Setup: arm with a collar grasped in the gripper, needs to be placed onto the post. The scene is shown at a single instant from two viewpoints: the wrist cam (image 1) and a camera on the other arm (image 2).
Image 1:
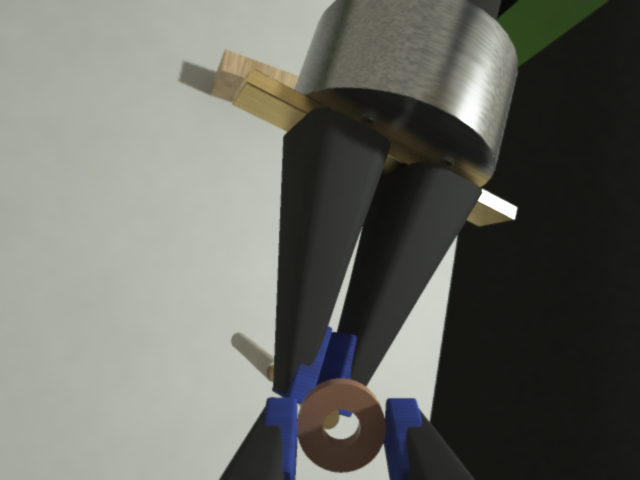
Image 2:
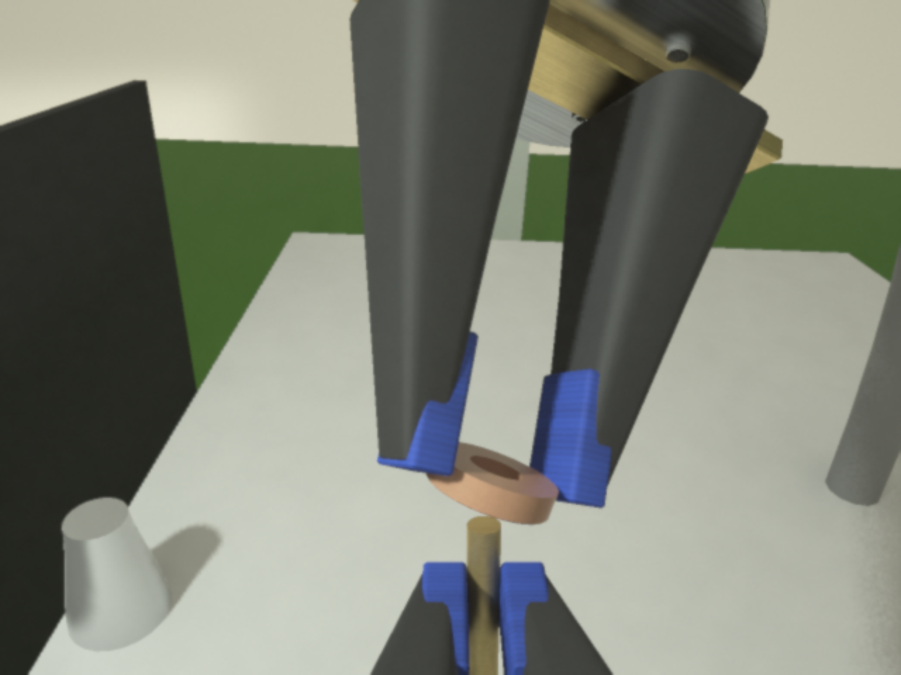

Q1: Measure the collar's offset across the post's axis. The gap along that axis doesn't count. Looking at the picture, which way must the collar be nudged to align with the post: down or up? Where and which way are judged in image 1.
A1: Down
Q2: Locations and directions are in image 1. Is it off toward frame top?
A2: Yes
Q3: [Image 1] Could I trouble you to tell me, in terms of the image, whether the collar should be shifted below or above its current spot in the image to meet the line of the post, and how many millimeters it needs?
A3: Below, 1.7 mm
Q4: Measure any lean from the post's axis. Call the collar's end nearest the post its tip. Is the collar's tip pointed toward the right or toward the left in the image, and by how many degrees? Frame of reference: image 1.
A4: Toward the right, 21°
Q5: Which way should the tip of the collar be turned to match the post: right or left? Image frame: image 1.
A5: Left
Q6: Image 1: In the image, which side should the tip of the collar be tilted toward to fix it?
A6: Left
